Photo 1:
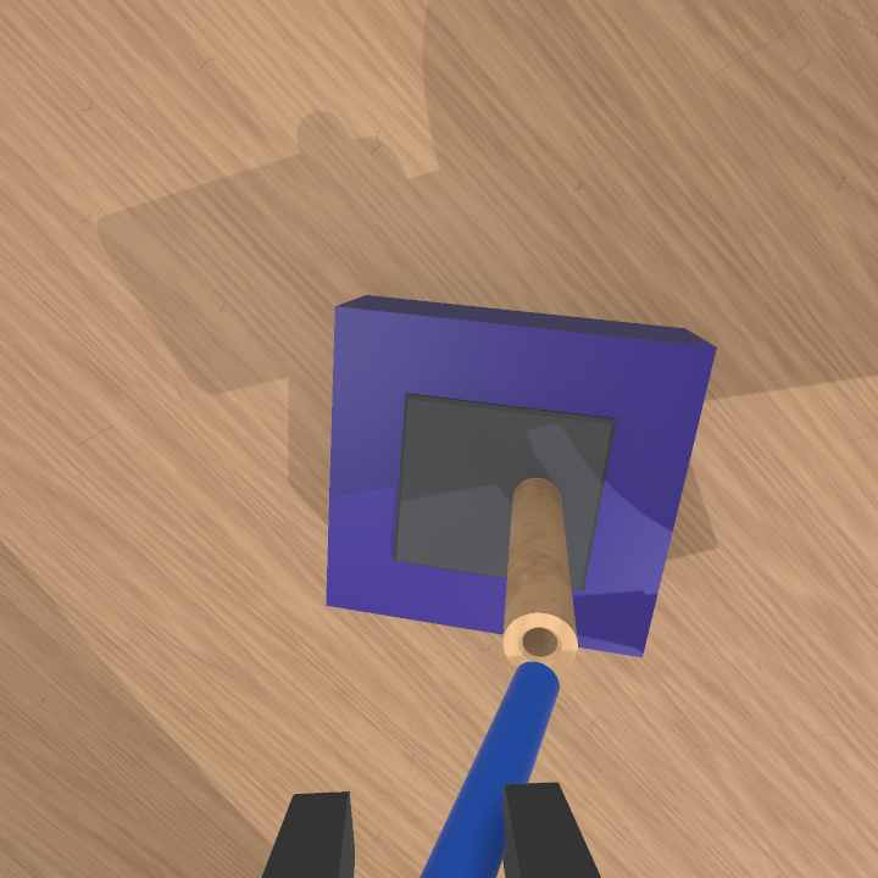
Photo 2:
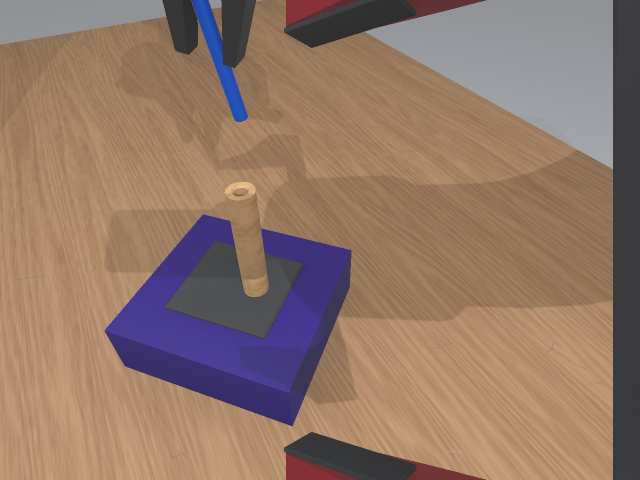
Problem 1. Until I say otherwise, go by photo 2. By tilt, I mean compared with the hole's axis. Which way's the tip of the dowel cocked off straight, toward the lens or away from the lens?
Toward

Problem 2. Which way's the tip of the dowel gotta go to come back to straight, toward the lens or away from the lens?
Away

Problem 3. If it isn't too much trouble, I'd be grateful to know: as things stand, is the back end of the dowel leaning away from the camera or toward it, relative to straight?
Away

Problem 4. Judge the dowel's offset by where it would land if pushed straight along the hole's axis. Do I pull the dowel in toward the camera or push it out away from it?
Pull it in toward the camera, 11.3 mm.

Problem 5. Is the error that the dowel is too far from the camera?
Yes

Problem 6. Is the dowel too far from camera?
Yes

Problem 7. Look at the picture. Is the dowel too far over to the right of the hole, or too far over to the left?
right

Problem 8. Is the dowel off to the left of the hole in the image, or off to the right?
It's off to the right.

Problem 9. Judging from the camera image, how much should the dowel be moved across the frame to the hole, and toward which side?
4.4 mm toward the left

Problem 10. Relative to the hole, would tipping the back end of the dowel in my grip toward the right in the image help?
Yes
